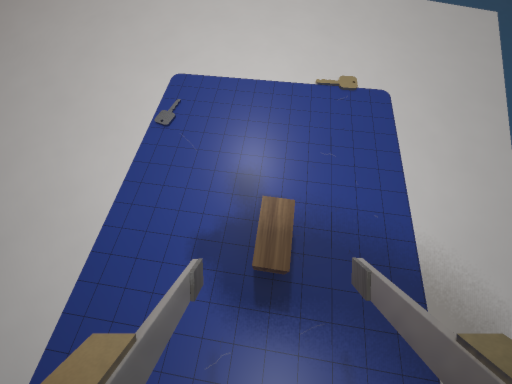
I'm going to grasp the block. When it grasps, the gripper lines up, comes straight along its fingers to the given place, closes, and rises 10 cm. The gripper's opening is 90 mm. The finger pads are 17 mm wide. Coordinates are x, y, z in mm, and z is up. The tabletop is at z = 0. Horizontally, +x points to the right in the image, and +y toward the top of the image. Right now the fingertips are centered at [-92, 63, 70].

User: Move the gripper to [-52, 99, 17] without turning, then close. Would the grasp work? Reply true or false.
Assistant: false

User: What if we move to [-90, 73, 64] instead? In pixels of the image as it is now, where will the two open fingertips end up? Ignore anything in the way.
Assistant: [209, 256] and [346, 255]

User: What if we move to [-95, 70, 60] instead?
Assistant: [204, 261] and [338, 261]

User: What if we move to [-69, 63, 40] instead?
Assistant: [243, 274] and [365, 273]

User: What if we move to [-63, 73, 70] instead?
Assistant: [250, 253] and [394, 252]

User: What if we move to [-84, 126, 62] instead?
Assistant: [224, 185] and [341, 183]

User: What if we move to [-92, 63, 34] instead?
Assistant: [215, 274] and [332, 274]

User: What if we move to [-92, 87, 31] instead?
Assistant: [218, 243] and [326, 242]
